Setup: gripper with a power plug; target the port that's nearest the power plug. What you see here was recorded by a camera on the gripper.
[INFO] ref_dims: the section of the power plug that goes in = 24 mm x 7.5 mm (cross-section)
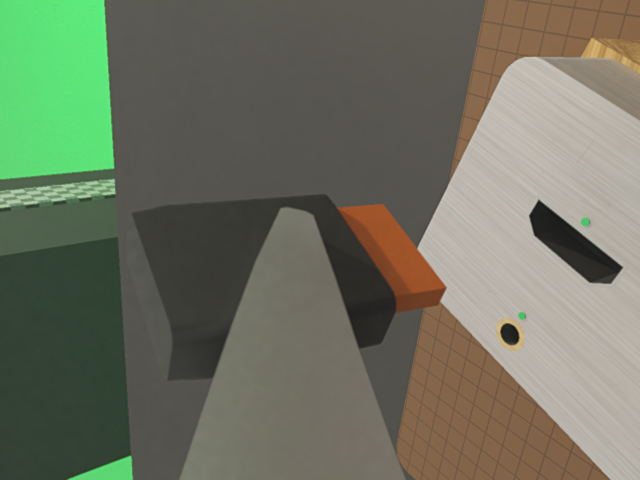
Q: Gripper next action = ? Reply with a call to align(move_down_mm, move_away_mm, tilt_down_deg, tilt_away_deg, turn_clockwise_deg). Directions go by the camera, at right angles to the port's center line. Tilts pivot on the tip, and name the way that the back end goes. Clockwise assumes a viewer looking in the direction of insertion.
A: align(6.4, -4.3, 6, -8, 0)
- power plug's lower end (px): [407, 257]
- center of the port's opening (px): [569, 245]
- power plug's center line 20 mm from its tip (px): [315, 269]
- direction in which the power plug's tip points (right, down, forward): [0.88, -0.09, 0.46]
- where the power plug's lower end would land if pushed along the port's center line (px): [545, 222]
